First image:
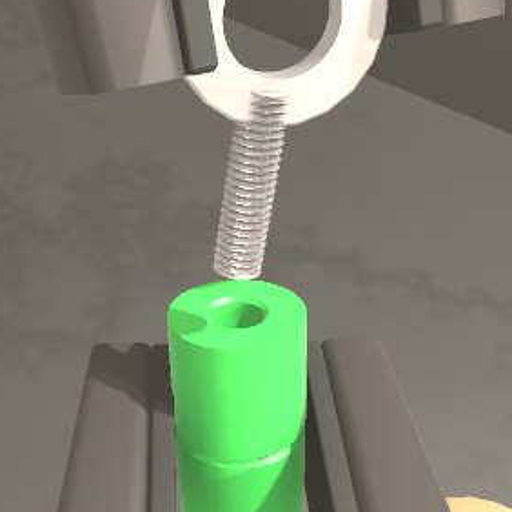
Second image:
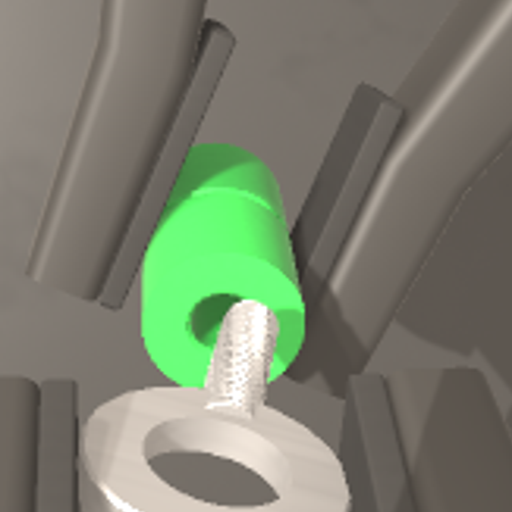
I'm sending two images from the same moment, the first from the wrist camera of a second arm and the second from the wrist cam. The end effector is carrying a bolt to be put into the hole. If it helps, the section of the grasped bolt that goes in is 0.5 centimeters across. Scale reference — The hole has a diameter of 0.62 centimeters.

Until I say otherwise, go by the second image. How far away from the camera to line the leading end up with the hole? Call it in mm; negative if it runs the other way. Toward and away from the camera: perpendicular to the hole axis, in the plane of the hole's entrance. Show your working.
The second image: leading end at (251, 324), hole at (223, 325)
The first image: leading end at (236, 269), hole at (236, 312)
Let g be the gap along the axis, d the offset away from the second image's camera, and s the offset to the right in the second image
s ≈ 2.4 mm
In the second image it looks 0.1 mm out along the axis: 0.49 g + 0.87 d - 0.02 s = 0.1
In the first image it looks 4.2 mm out along the axis: 0.87 g + 0.42 d - 0.27 s = 4.2
Solving: g = 7.5 mm, d = -4.1 mm
=> 4.1
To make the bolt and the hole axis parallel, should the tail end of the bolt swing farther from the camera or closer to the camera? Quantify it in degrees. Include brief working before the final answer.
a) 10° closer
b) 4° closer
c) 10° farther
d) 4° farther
Leading end at (251, 324)
20 mm back along its center line: (221, 442)
If it were straight, that would be at (267, 454)
The difference has a component of 14.2 px closer to the camera
At about 11.21 px/mm, that's 14.2 / 11.21 = 1.3 mm
Its tail end leans asin(1.3 / 20) = 4° that way, so its leading end points farther from the camera
=> d
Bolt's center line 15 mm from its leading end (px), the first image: (260, 123)
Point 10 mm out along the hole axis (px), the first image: (234, 228)
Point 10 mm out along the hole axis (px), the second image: (229, 380)
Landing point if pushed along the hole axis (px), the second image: (246, 285)
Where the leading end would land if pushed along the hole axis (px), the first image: (238, 334)
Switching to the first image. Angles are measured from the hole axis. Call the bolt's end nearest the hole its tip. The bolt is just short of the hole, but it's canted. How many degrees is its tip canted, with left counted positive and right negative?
+10°
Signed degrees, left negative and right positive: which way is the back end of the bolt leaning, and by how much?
+10°
